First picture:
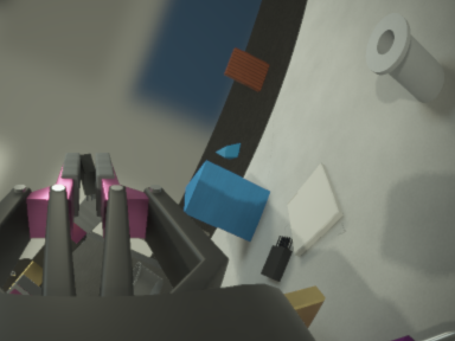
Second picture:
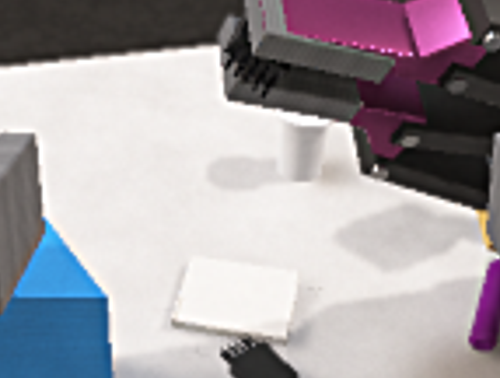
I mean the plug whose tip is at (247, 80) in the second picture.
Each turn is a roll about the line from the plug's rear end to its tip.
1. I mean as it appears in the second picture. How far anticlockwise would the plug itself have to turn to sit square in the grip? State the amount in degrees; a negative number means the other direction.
11

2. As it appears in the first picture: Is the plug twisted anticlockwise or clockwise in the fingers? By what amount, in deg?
11° anticlockwise
